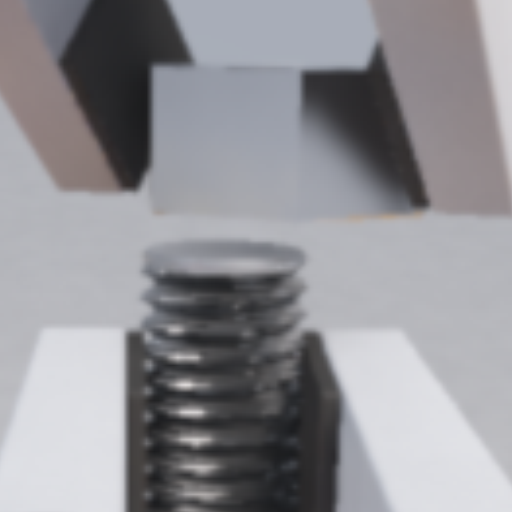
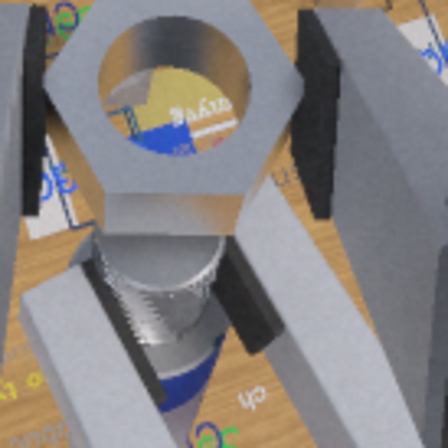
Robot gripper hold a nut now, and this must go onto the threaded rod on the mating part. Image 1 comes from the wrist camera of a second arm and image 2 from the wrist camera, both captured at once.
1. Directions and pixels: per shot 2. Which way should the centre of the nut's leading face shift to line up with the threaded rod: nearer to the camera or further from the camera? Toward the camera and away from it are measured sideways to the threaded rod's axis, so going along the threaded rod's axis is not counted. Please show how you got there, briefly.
Shot 2: leading end at (167, 131), threaded rod at (160, 226)
Shot 1: leading end at (281, 207), threaded rod at (224, 249)
Let g be the gap along the axis, d the offset away from shot 2's camera, and s the offset to the right in shot 2
s ≈ -0.8 mm
In shot 2 it looks 11.1 mm out along the axis: 0.33 g + 0.94 d + 0.01 s = 11.1
In shot 1 it looks 4.2 mm out along the axis: 0.99 g + 0.1 d - 0.07 s = 4.2
Solving: g = 3.1 mm, d = 10.7 mm
Answer: Nearer
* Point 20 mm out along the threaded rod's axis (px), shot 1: (228, 31)
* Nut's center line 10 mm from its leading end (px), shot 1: (283, 104)
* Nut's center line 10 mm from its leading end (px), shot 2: (172, 96)
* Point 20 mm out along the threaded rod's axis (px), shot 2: (170, 163)
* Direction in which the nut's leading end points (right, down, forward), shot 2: [-0.03, 0.49, 0.87]
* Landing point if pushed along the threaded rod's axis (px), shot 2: (166, 141)
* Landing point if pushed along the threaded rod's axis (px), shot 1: (280, 238)
